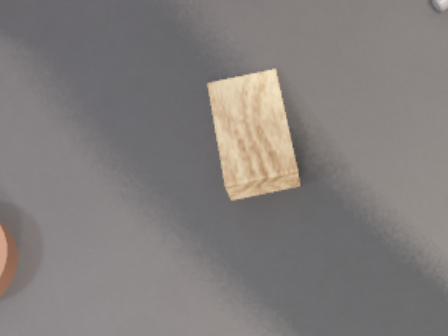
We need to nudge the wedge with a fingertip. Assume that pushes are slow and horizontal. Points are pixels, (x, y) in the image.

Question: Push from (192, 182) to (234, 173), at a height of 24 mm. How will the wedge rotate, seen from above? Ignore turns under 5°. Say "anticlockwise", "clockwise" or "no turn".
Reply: anticlockwise
